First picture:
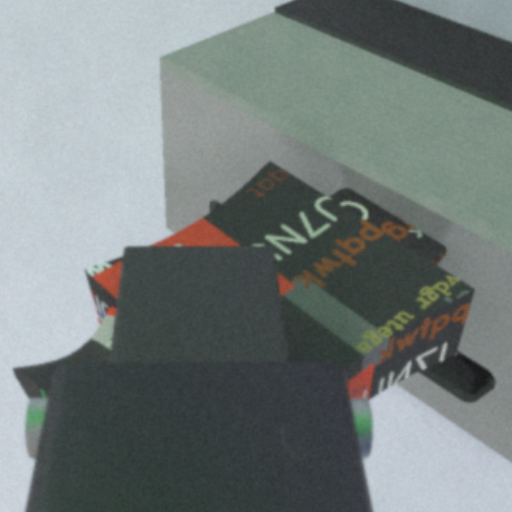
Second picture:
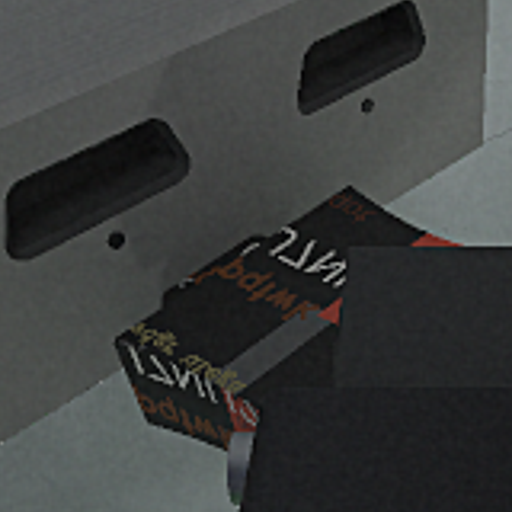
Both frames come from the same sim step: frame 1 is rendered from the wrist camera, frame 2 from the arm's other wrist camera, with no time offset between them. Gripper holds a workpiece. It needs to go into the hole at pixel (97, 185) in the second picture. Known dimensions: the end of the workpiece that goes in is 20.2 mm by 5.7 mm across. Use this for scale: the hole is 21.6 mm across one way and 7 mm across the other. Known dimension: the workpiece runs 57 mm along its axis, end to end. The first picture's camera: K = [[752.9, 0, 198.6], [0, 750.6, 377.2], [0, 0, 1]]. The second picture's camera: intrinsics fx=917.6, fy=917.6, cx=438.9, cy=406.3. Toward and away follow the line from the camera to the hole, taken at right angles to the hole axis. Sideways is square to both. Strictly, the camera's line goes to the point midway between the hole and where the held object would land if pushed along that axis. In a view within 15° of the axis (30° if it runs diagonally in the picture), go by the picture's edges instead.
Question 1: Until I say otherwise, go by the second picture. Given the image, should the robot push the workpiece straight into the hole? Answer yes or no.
No. Tilt the workpiece's tail end 6 deg toward the bottom of the picture and 3 deg to the far side, pivoting on its tip. Shift the workpiece 1.3 mm toward the top of the picture and 22.2 mm to the near side. Then guide it straight in.
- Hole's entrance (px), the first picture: x=427, y=355
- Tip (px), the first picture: x=393, y=229
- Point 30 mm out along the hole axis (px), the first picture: x=302, y=456
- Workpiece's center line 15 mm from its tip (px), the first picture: x=320, y=278
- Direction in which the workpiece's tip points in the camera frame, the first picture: [0.77, -0.54, 0.34]
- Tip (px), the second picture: x=215, y=279
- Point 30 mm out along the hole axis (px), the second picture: x=280, y=310
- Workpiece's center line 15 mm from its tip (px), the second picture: x=296, y=319
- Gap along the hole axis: 0.9 mm
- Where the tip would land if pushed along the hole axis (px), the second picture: x=211, y=276
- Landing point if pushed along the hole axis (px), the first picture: x=396, y=227
